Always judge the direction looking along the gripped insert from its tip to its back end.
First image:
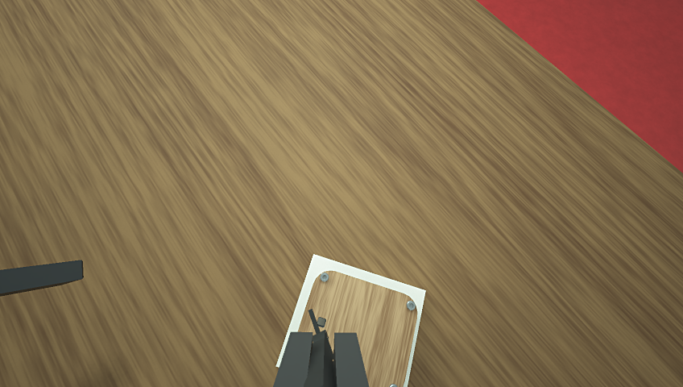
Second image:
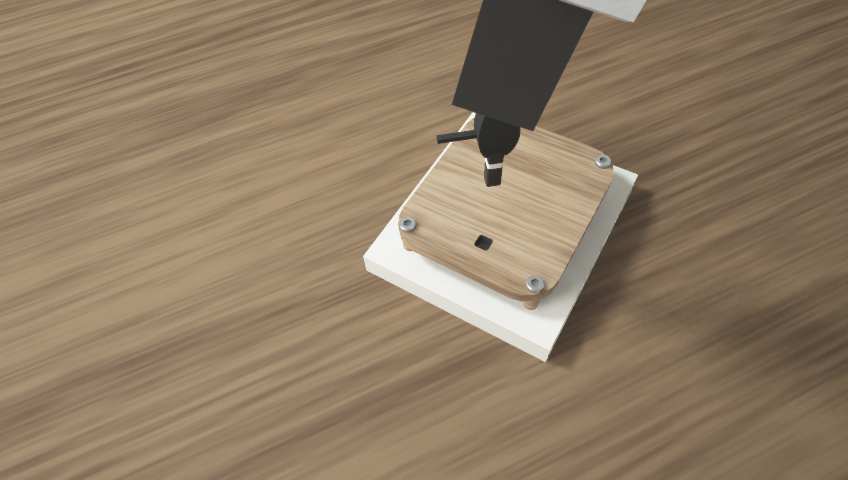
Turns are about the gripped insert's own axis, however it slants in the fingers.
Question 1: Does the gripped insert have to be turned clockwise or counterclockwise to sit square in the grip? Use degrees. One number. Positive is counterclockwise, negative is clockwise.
+24

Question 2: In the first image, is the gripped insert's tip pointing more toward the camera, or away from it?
away
